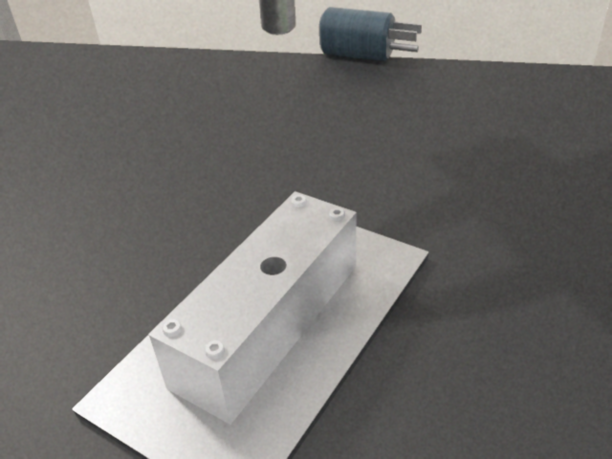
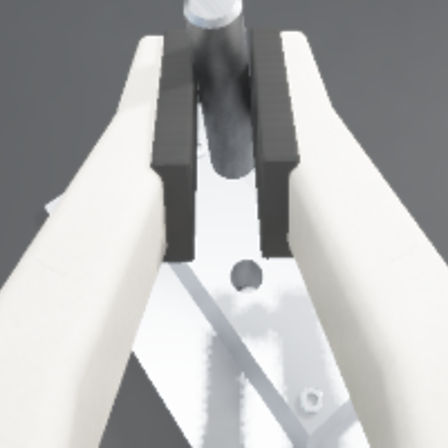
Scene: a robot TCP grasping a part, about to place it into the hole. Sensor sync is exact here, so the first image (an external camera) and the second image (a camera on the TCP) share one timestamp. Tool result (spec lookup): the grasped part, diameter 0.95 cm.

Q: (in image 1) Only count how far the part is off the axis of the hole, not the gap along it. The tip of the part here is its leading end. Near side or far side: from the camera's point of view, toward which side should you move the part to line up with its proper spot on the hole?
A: Far side

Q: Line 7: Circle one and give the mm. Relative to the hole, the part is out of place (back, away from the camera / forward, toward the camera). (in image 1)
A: Forward, toward the camera, 1 mm

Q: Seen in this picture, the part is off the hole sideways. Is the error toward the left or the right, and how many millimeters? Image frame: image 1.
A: Toward the right, 9 mm

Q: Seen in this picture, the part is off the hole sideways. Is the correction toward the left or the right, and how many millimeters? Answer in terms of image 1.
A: Toward the left, 9 mm

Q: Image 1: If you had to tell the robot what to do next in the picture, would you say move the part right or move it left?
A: I'd say move it left.
